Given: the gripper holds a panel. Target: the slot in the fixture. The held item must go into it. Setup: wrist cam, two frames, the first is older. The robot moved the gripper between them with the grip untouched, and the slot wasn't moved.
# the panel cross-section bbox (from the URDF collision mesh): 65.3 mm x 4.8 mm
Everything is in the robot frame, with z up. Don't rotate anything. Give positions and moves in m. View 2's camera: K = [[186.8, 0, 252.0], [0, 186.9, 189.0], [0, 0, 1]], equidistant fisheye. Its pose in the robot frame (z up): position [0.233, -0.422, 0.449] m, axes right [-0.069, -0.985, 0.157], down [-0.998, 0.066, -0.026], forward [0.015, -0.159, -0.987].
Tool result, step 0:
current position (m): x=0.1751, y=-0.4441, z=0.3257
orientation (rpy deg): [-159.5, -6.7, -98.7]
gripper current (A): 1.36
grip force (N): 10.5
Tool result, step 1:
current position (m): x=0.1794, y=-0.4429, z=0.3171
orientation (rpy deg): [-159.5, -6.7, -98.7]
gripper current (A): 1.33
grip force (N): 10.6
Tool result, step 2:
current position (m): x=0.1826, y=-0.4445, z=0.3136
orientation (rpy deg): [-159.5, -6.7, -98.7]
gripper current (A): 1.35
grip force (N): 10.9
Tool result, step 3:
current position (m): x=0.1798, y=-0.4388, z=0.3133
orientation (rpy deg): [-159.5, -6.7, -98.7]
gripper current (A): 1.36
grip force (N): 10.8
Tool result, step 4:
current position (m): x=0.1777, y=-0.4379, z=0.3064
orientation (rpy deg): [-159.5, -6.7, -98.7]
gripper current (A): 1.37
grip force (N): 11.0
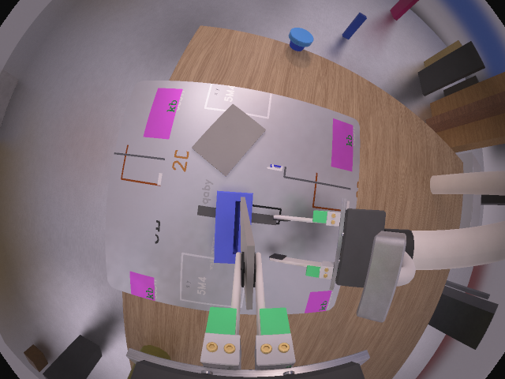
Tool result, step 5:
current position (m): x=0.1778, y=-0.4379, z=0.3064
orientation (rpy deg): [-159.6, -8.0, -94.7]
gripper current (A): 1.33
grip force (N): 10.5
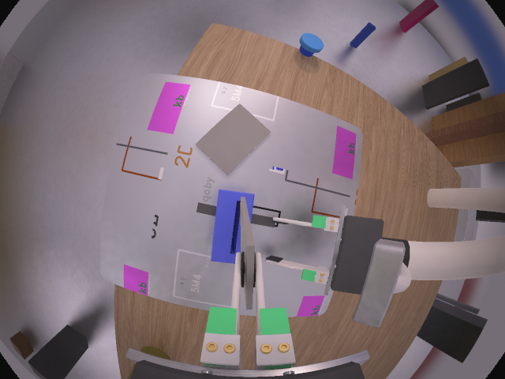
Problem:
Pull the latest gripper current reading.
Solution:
1.33 A
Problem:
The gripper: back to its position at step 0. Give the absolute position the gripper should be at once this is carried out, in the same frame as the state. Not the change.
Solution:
x=0.1751, y=-0.4441, z=0.3257
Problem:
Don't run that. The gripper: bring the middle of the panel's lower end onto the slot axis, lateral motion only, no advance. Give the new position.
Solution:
x=0.1712, y=-0.4310, z=0.3064
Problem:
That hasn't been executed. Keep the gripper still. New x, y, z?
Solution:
x=0.1778, y=-0.4379, z=0.3064
